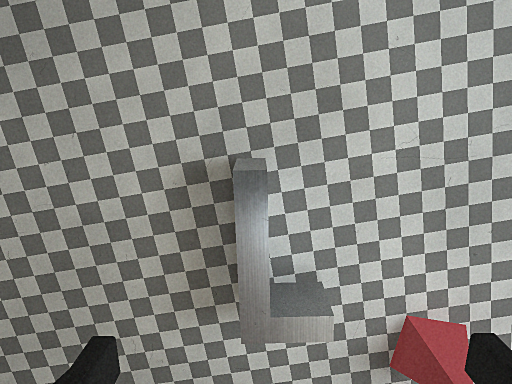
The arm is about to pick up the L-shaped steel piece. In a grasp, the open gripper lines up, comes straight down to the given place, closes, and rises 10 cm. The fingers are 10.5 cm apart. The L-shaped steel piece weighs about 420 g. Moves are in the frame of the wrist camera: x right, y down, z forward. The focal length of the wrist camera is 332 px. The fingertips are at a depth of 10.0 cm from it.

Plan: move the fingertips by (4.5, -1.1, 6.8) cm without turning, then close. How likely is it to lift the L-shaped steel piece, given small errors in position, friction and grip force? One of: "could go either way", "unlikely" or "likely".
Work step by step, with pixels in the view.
Open fingertips: (263, 267) and (471, 265)
Their height above the table: 1.7 cm
Way in: a finger hits the L-shaped steel piece at (249, 270).
Answer: unlikely

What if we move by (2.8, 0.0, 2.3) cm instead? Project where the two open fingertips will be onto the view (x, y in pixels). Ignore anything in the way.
(220, 323) and (503, 321)

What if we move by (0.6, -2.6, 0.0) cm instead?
(138, 268) and (486, 265)

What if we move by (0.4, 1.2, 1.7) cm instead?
(149, 364) and (446, 362)

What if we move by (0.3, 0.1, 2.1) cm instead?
(149, 330) and (437, 328)
